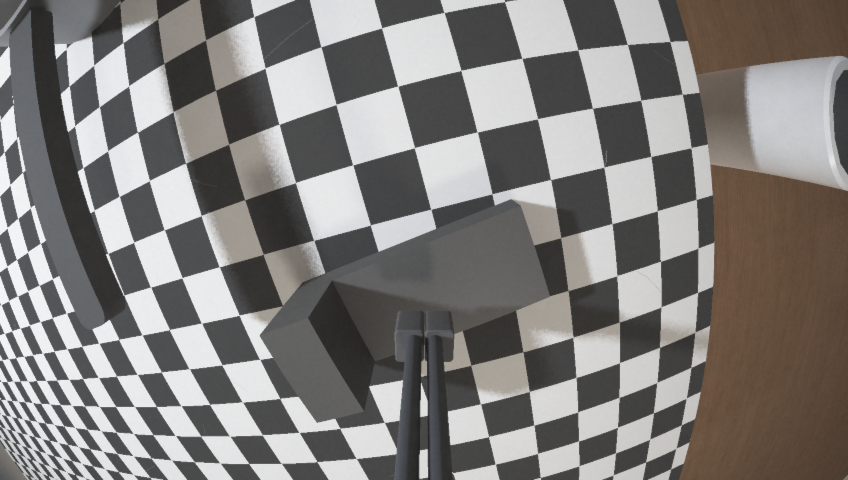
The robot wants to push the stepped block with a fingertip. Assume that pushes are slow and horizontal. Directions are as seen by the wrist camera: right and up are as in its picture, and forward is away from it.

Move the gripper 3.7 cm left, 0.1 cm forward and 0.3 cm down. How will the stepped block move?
It slides along with almost no turn.

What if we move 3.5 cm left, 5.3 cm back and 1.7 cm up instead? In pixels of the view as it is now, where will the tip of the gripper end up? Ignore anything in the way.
(263, 299)

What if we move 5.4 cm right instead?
(569, 321)
